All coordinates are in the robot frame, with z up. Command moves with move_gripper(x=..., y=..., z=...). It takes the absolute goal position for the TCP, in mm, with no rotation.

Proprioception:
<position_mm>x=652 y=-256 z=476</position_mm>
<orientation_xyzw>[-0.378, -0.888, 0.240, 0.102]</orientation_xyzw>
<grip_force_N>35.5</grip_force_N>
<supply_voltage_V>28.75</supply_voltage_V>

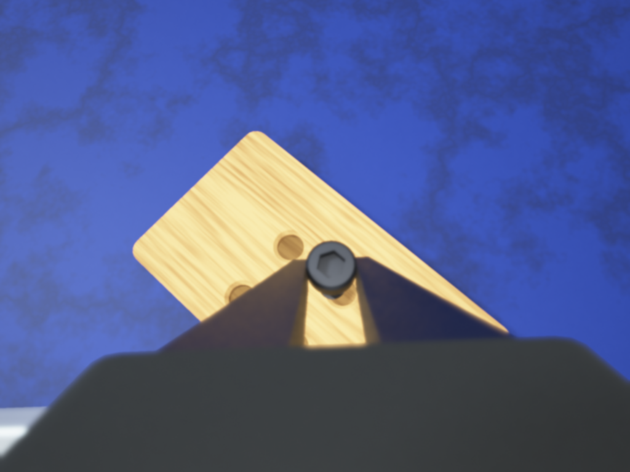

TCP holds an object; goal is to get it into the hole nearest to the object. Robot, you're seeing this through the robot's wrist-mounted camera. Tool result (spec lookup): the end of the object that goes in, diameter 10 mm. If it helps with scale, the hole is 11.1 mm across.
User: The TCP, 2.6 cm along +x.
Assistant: move_gripper(x=678, y=-256, z=476)
